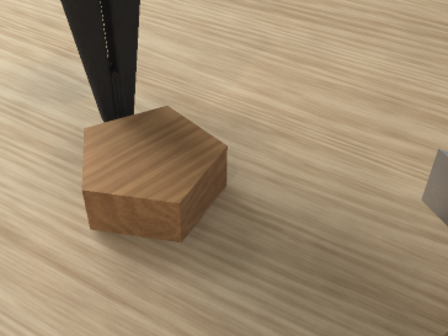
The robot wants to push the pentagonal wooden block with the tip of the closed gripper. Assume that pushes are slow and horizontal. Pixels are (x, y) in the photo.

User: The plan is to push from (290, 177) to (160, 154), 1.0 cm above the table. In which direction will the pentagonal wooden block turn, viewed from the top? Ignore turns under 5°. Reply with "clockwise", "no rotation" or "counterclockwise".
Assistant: counterclockwise
